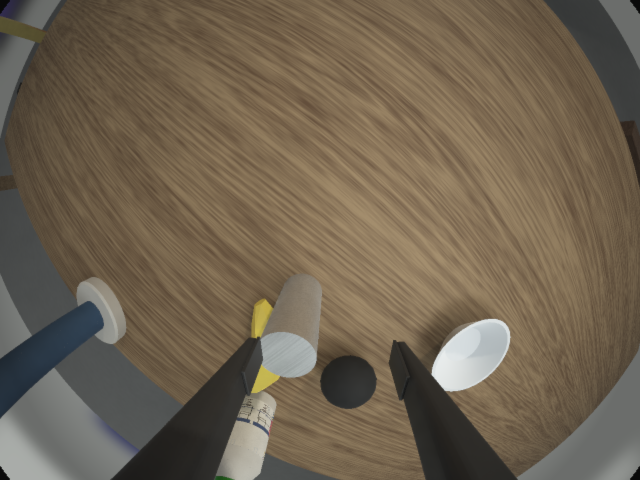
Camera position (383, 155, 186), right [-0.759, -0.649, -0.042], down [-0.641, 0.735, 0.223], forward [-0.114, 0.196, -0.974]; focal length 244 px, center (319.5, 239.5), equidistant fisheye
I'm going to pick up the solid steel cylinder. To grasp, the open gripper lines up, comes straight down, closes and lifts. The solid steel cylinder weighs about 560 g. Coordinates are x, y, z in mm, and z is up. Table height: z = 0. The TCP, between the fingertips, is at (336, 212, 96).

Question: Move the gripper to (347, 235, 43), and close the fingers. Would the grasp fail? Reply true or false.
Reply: false

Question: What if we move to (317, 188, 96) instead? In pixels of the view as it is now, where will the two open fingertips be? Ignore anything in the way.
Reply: (325, 341) and (449, 336)

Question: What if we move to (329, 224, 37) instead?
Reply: (280, 311) and (366, 314)

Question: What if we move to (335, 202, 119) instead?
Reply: (263, 370) and (421, 371)

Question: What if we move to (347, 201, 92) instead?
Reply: (257, 315) and (389, 318)

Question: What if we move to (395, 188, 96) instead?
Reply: (188, 230) and (331, 232)

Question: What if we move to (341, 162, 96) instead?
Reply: (321, 267) and (462, 267)

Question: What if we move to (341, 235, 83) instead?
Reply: (238, 349) and (347, 357)

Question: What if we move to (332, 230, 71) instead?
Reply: (260, 341) and (363, 346)
